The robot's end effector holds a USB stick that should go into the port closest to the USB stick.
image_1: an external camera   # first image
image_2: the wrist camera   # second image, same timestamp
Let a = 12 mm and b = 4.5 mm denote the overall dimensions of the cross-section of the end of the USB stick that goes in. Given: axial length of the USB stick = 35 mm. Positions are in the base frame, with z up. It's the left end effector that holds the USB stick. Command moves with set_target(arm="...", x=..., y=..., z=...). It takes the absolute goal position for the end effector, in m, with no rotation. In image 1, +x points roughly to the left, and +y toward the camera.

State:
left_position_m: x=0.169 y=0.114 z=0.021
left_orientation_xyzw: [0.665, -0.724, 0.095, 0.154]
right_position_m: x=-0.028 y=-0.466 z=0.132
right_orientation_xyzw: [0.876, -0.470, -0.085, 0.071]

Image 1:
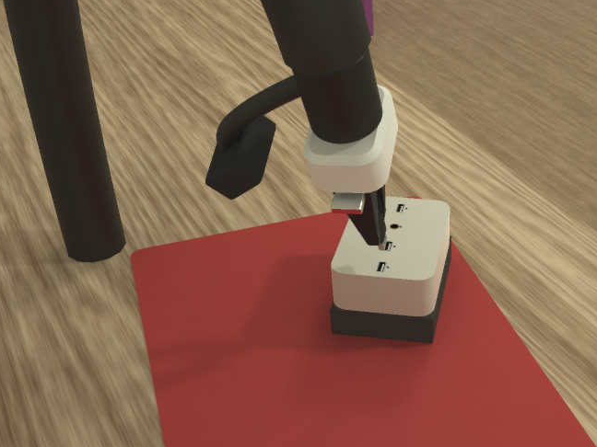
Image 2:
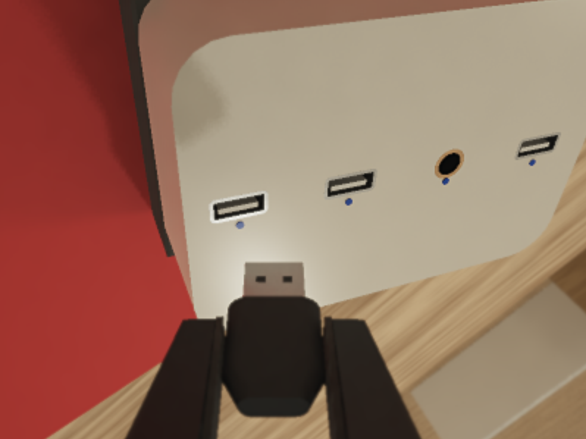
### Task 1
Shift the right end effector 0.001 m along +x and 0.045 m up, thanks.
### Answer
set_target(arm="right", x=-0.027, y=-0.466, z=0.177)
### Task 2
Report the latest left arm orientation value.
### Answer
[0.665, -0.724, 0.095, 0.154]
